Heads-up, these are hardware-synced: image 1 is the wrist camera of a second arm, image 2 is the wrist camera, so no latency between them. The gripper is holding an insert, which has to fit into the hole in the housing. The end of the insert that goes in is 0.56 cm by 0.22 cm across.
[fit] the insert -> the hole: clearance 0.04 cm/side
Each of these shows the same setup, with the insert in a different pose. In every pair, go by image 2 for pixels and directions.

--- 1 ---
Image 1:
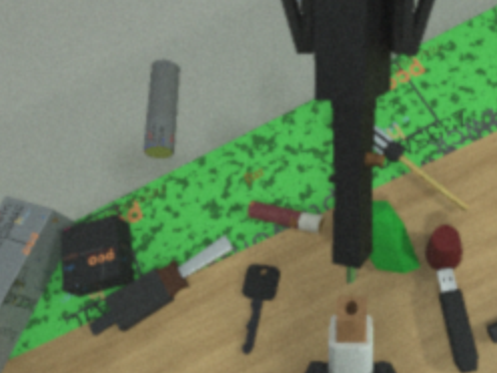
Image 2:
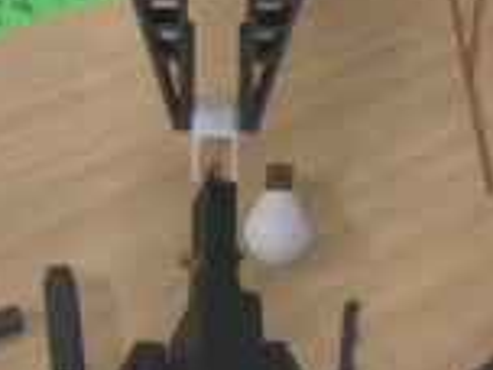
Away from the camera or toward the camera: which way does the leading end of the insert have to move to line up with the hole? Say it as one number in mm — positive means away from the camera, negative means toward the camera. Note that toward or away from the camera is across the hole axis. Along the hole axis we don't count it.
+4.2
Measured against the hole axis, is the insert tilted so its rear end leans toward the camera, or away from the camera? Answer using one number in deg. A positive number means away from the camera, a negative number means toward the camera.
0
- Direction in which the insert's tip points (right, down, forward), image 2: [-0.02, -0.43, 0.90]
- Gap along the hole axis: 10.2 mm

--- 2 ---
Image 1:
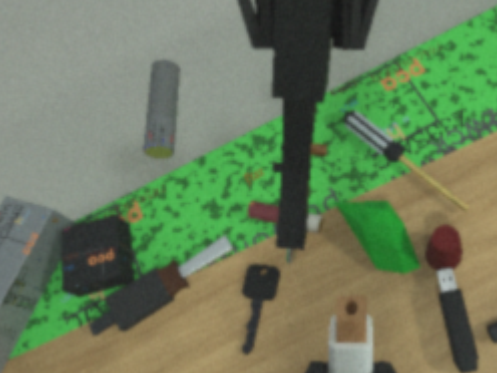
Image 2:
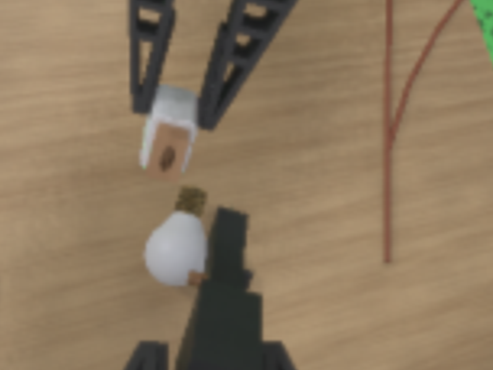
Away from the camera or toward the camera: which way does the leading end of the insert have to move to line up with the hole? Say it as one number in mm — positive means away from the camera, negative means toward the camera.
-7.8
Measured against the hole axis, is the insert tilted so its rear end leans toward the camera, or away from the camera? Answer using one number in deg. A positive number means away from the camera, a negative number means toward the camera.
-6
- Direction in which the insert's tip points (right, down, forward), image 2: [0.03, -0.27, 0.96]
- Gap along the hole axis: 10.7 mm

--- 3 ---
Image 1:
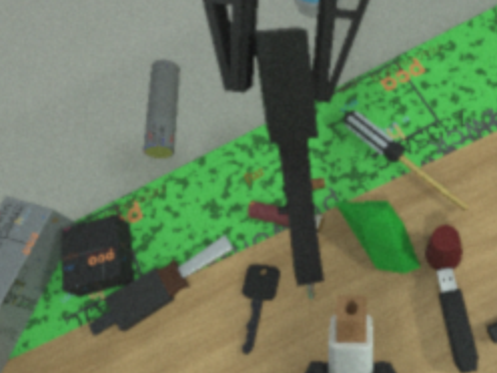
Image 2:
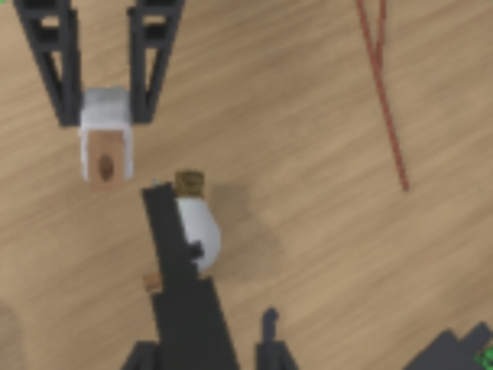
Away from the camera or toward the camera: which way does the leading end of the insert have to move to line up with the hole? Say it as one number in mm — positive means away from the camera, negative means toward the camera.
-5.5
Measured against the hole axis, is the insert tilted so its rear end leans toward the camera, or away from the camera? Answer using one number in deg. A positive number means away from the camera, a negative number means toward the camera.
0
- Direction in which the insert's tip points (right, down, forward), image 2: [-0.22, -0.40, 0.89]
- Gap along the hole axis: 0.3 mm

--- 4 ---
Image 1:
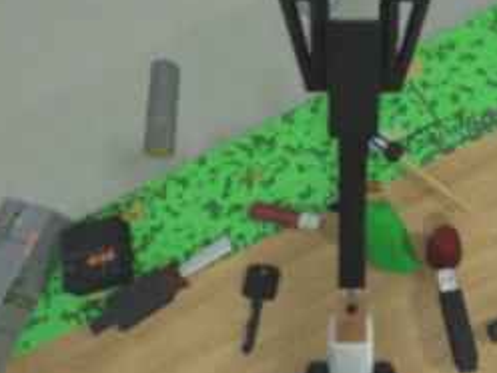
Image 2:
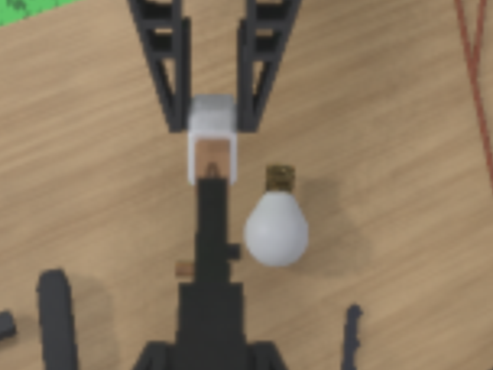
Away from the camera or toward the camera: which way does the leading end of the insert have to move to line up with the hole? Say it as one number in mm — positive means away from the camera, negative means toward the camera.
0.0
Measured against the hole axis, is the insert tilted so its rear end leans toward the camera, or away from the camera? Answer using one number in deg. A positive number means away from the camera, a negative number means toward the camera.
0
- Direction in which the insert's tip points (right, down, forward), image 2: [-0.02, -0.43, 0.90]
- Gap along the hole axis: 2.4 mm
